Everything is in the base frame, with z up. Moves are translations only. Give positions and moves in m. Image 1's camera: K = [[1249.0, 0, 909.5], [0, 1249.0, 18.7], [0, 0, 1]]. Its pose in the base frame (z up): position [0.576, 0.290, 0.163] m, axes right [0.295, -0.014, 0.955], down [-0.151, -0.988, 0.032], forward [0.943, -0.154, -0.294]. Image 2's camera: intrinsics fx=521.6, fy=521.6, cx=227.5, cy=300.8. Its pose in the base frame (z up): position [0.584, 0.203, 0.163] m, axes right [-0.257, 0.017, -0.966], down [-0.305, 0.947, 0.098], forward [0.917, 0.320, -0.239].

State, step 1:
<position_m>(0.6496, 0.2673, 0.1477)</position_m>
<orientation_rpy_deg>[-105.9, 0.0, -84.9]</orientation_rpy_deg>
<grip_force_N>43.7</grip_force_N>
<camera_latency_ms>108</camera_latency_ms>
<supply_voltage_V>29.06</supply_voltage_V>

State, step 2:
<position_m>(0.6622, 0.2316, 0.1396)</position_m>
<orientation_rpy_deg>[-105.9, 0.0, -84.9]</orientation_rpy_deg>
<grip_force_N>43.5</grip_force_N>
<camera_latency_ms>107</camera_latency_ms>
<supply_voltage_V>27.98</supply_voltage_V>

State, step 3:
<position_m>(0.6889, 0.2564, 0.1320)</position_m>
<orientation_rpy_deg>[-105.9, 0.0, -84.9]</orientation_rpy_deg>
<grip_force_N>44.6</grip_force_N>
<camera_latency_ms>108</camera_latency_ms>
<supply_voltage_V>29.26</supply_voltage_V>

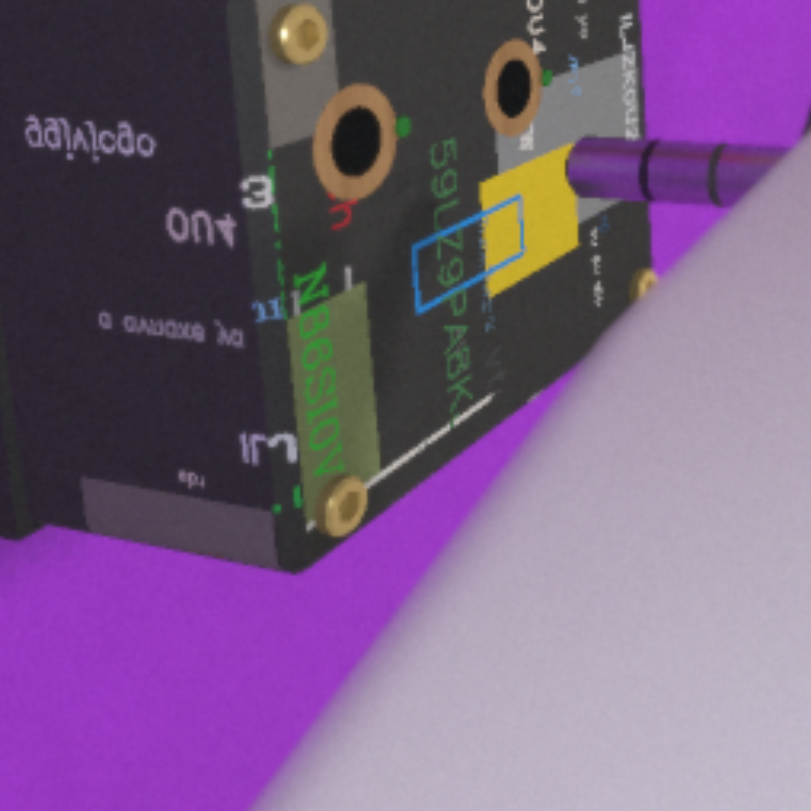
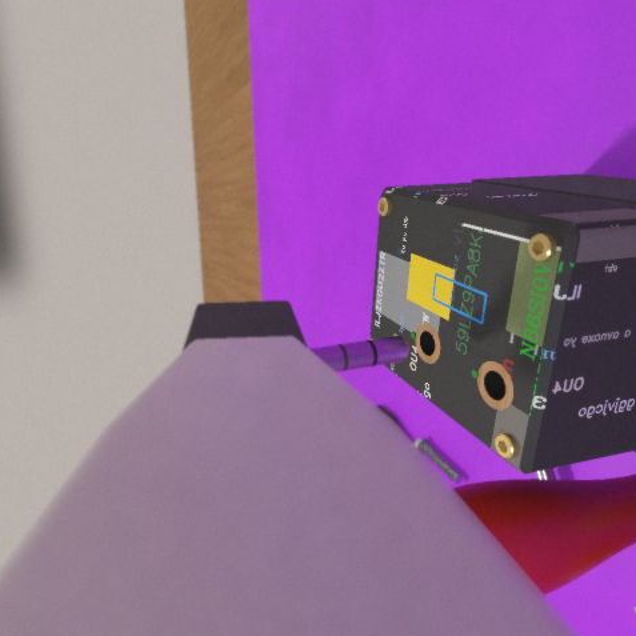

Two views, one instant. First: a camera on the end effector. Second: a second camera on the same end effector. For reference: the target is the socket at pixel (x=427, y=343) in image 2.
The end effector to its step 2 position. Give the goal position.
(0.6622, 0.2316, 0.1396)
